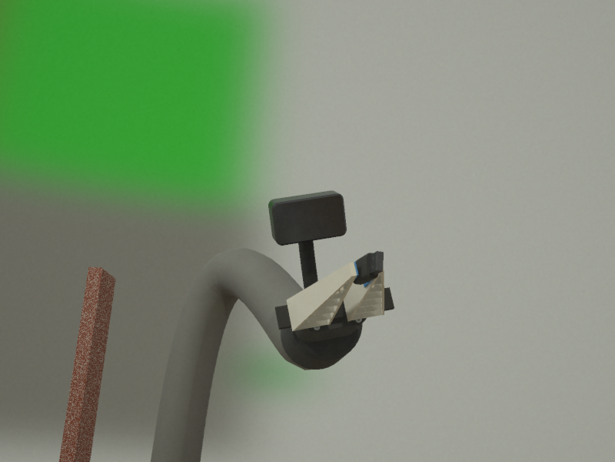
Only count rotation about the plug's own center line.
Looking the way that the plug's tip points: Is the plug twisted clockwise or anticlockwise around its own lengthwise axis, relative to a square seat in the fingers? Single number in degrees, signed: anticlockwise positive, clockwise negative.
+15
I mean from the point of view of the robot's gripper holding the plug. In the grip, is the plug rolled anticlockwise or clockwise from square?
Anticlockwise
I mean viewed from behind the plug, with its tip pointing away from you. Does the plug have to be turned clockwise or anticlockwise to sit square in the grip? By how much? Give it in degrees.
15 deg clockwise
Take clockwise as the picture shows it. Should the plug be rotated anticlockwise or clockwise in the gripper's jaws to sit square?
Anticlockwise
